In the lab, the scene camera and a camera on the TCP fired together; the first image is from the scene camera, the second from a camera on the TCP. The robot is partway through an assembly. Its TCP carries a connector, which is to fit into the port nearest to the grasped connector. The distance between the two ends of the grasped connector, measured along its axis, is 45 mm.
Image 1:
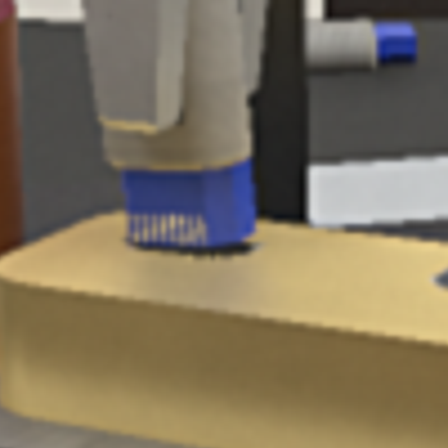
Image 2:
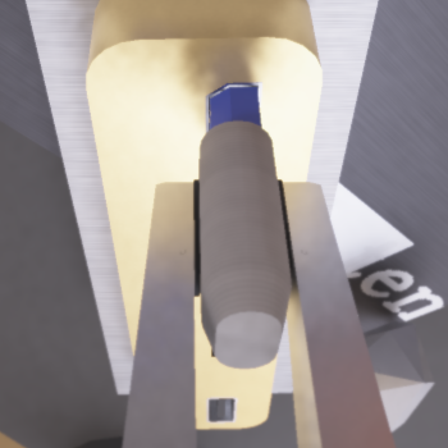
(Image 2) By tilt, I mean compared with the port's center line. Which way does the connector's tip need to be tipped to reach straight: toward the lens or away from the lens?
Toward the lens, by 5°.
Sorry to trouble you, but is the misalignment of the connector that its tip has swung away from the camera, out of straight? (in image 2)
Yes
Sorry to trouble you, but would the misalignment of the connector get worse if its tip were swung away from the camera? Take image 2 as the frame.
Yes
